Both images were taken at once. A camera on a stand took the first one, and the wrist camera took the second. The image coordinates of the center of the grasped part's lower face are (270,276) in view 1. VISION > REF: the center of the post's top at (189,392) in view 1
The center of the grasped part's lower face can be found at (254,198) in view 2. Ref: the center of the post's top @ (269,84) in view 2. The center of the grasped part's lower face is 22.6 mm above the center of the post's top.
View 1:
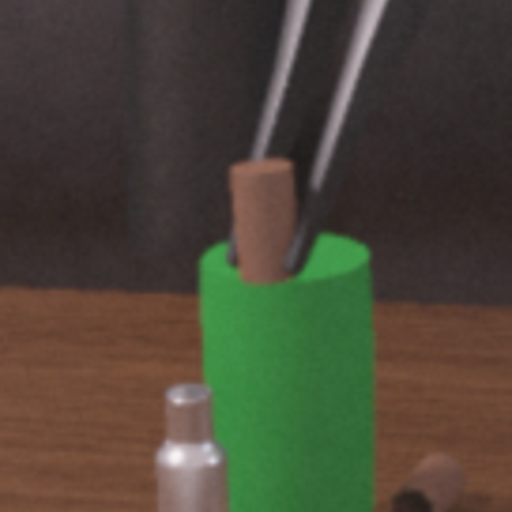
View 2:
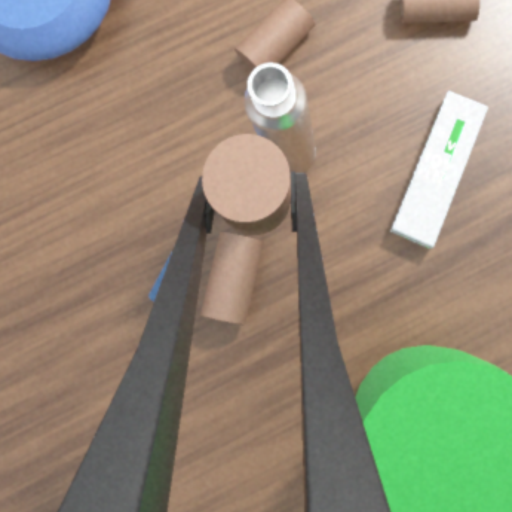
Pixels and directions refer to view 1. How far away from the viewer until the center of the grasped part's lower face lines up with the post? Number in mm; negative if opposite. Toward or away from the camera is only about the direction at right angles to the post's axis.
-25
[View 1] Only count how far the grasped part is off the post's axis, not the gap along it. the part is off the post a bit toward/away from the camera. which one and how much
away, 25 mm
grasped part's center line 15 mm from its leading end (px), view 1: (265,221)
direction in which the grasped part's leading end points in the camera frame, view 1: [0.09, 0.99, 0.06]
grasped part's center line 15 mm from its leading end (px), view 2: (250,188)
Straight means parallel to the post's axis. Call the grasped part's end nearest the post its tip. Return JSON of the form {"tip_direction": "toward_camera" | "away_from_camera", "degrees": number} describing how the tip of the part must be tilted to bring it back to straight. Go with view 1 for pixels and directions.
{"tip_direction": "away_from_camera", "degrees": 2}
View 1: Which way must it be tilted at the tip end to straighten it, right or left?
left
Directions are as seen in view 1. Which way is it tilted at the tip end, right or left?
right
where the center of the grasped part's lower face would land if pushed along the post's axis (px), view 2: (264,209)
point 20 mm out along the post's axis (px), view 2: (262,61)
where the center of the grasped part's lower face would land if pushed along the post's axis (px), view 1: (273,357)
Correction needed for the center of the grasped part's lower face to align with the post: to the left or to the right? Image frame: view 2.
right
